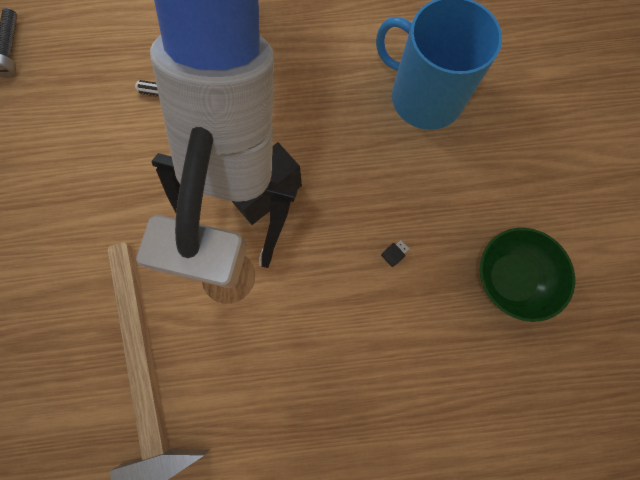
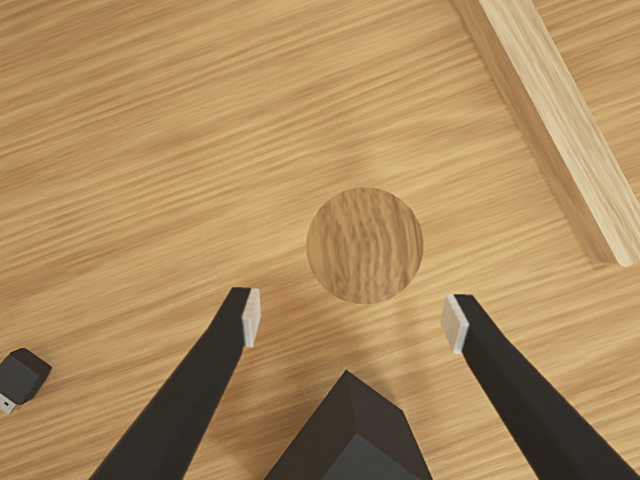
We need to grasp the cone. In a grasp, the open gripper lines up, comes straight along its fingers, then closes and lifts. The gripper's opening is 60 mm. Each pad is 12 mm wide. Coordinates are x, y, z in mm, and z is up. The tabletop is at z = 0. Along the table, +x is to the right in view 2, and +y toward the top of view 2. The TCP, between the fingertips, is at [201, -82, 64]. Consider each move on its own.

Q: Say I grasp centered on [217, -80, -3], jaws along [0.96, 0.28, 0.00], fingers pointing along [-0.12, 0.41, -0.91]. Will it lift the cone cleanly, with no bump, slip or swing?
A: No.

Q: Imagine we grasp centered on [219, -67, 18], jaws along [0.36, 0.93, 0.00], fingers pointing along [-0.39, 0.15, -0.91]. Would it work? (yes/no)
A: no

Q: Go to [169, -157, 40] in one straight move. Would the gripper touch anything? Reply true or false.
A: true

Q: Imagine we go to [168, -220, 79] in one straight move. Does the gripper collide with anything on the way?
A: No.

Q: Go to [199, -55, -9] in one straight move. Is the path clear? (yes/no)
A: no
